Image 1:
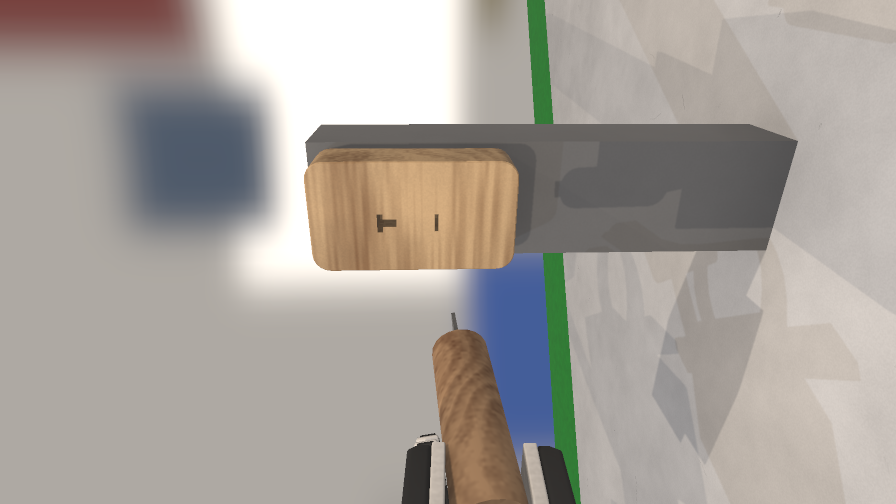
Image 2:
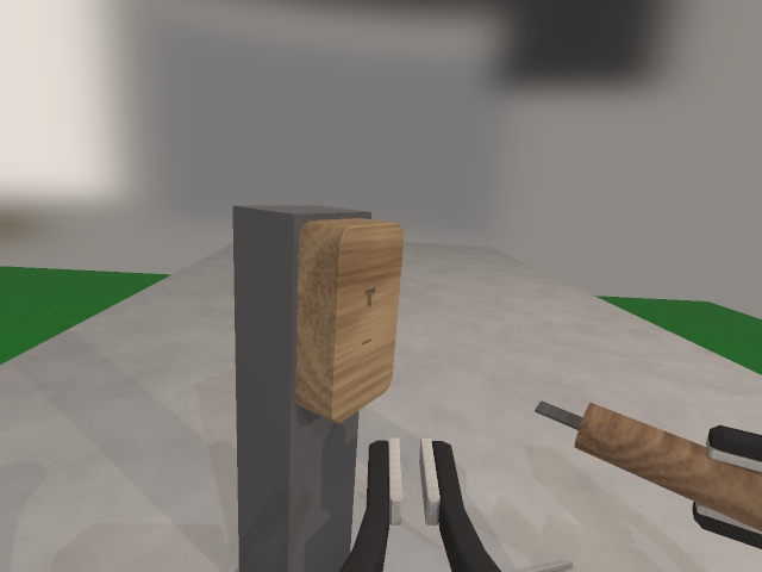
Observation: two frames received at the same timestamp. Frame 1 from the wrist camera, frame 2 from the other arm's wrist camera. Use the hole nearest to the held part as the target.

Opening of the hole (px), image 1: [436, 222]
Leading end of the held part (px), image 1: [453, 322]
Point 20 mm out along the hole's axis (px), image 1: [438, 244]
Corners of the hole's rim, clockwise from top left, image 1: [435, 214], [438, 214], [438, 231], [435, 231]
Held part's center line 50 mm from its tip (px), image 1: [485, 489]
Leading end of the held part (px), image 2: [537, 406]
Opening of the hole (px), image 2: [366, 342]
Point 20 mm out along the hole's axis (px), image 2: [408, 355]
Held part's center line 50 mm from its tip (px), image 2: [731, 486]
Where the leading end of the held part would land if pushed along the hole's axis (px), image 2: [366, 348]
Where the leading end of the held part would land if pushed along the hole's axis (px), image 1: [443, 223]
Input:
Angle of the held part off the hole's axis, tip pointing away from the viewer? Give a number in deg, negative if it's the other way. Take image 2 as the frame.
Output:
+1.3
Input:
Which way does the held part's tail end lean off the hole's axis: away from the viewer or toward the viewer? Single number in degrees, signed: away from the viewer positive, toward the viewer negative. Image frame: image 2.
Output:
-1.3
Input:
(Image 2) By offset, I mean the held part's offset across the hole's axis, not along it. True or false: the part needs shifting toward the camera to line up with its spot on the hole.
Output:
True
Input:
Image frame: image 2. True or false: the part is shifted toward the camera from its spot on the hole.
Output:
False
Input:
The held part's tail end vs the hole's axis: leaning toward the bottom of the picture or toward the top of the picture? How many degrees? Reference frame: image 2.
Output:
Down, 4.4 degrees
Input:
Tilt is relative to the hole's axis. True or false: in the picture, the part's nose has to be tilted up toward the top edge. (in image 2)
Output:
False
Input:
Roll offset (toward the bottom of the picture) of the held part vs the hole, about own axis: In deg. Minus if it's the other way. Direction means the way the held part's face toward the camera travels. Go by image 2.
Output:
+4.8
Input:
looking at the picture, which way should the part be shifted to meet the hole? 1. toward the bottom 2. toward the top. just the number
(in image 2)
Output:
2
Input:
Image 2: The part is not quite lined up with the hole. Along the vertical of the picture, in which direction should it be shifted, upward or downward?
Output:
Upward
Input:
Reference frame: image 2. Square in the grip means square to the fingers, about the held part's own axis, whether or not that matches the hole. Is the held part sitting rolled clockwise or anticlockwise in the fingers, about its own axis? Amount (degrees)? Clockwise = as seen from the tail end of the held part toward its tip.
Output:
Anticlockwise, 4.5 degrees
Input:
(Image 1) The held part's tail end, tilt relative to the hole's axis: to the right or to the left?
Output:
Right
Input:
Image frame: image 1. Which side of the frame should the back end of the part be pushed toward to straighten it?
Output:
Left
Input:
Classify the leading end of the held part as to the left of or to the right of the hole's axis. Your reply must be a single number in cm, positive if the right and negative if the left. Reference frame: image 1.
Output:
+0.27
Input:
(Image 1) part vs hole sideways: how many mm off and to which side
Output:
2.7 mm, right
